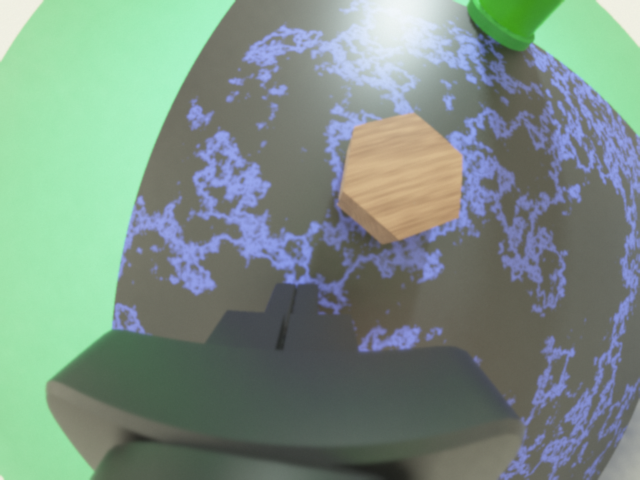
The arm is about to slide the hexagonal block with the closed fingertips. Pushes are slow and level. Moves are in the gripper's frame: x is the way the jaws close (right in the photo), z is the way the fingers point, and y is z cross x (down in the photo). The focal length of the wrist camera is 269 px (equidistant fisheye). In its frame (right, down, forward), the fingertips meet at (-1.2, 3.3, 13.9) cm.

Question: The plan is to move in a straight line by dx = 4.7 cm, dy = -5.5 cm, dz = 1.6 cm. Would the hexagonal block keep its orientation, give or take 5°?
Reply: Yes.

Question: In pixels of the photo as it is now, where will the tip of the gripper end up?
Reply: (385, 197)

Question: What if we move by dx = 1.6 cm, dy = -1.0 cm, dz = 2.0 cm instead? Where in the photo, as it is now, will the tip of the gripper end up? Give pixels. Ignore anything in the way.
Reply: (327, 271)

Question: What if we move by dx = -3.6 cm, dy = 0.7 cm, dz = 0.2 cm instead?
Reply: (234, 308)

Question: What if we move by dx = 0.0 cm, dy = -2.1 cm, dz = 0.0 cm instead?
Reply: (297, 263)
